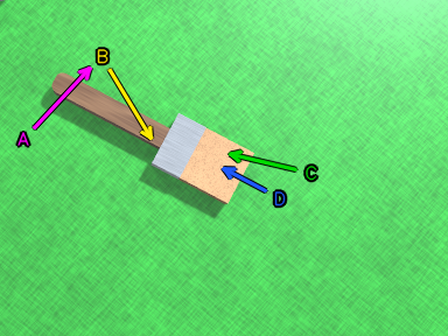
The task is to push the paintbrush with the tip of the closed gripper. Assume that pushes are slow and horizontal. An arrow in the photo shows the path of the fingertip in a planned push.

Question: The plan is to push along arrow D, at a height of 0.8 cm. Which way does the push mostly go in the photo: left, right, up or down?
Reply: left

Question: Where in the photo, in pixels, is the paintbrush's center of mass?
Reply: (165, 139)

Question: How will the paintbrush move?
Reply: It slides along with almost no turn.
